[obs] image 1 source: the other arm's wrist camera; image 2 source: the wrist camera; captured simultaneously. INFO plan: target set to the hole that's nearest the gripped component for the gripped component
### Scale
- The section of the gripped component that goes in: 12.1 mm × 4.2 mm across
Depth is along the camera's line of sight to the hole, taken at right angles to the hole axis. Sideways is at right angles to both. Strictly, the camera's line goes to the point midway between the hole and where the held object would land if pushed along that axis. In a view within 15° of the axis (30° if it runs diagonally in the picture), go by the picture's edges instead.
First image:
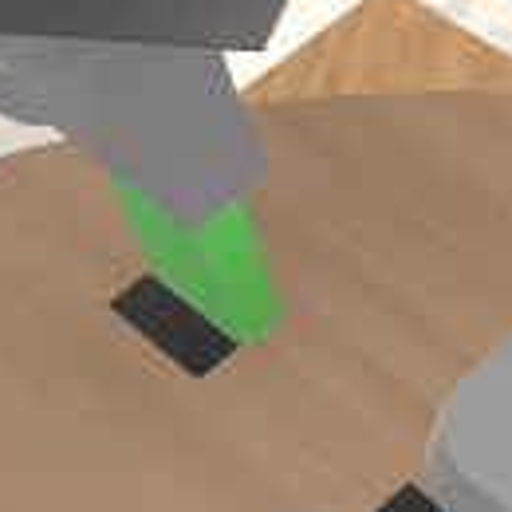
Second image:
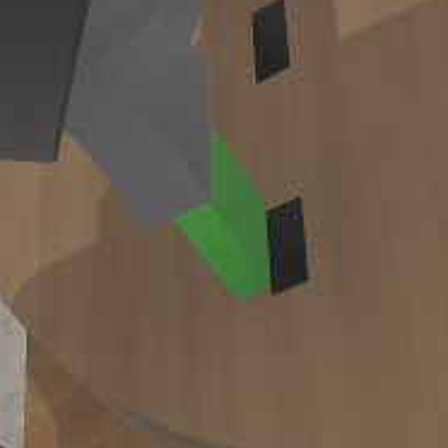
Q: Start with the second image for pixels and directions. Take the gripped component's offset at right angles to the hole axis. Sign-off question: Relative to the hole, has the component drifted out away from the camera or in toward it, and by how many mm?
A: Out away from the camera, 2.3 mm
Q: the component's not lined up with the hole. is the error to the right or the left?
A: to the left
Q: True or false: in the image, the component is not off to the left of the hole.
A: False
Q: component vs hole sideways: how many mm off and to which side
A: 3.6 mm, left
